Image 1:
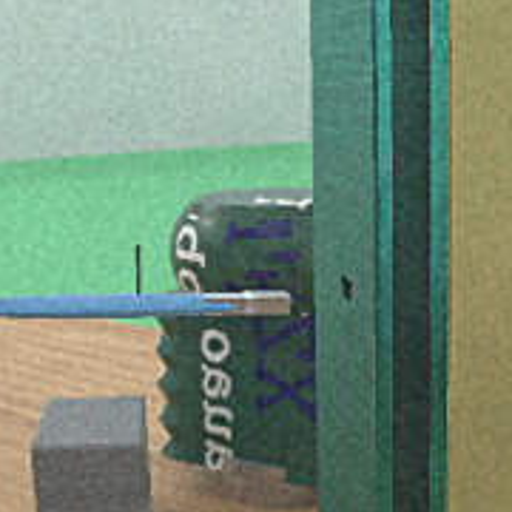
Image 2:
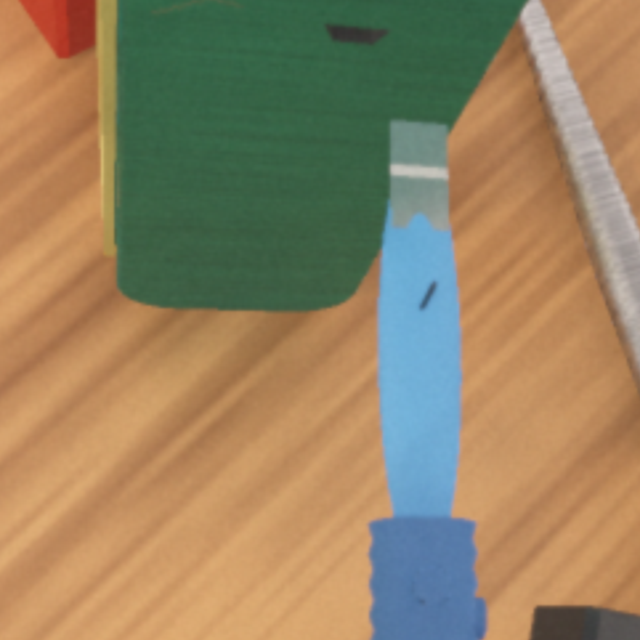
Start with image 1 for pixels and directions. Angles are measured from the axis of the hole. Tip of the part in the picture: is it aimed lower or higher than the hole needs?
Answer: lower

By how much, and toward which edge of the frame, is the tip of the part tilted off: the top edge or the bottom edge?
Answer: 2° toward the bottom edge

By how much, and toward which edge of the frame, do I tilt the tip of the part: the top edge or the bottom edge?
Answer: 2° toward the top edge

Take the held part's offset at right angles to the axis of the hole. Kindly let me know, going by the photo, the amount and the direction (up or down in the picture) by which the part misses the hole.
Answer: Down, 1.0 mm

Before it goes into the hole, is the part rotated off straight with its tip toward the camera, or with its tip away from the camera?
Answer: It's rotated with its tip toward the camera.

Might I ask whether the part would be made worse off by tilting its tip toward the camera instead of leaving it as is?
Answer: Yes

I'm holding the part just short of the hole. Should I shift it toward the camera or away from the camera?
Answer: I should shift it away from the camera.

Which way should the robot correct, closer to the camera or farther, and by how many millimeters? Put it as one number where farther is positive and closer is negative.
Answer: +4.2 mm
